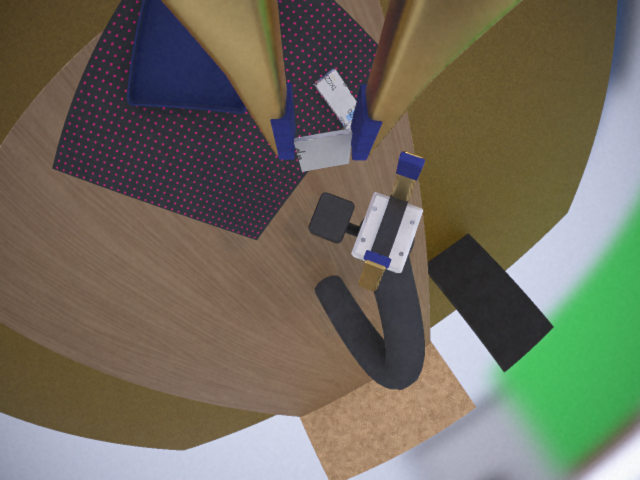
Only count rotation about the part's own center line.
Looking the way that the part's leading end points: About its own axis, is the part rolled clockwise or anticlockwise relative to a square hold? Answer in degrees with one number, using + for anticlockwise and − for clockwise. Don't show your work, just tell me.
10
